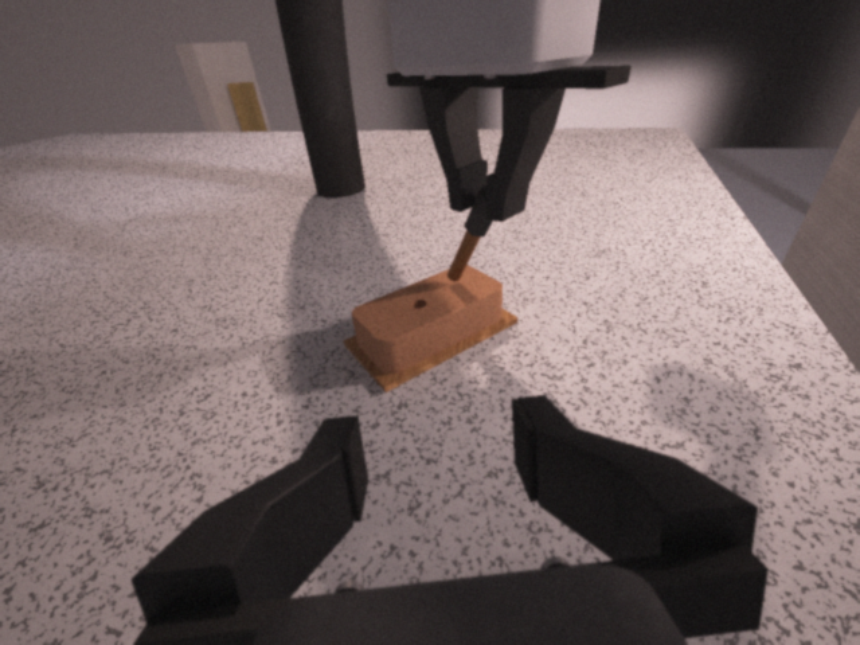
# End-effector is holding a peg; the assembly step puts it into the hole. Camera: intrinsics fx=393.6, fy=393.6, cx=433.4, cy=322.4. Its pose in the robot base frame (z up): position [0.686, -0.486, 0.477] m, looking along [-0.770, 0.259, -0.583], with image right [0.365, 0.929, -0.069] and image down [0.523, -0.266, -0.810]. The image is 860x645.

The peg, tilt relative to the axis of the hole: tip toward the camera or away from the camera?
away
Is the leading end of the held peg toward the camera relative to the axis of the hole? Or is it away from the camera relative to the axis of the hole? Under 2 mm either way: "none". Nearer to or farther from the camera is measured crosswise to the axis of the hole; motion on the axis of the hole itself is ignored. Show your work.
Tip at [453, 275], hole at [419, 304]
Gap along the axis ≈ 6.0 mm
Pushed straight in, it lands at [454, 283]
Its miss has a component of 17.8 px away from the camera
Scale that way ≈ 0.78 px/mm
Offset = 17.8 / 0.78 = 22.8 mm
So: away
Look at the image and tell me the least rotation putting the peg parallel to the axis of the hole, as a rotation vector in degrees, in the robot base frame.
[10, -26, 0]
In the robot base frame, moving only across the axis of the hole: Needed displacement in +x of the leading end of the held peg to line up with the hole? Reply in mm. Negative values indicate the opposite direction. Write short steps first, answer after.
Move right ≈ -24.5 mm, along [0.34, 0.94, 0.00]
Move away from the camera ≈ -22.9 mm, along [-0.94, 0.34, 0.00]
x: -24.5 × 0.34 + -22.9 × -0.94 = 13.2 mm
So: +13.2
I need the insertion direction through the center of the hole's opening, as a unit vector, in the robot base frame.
[0.00, 0.00, -1.00]
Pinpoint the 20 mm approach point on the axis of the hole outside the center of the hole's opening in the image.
[416, 277]
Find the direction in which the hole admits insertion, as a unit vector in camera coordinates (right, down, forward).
[0.07, 0.81, 0.58]
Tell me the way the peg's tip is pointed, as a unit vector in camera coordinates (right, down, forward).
[-0.25, 0.53, 0.81]
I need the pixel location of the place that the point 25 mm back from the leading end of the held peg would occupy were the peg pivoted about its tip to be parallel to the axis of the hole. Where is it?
[452, 242]
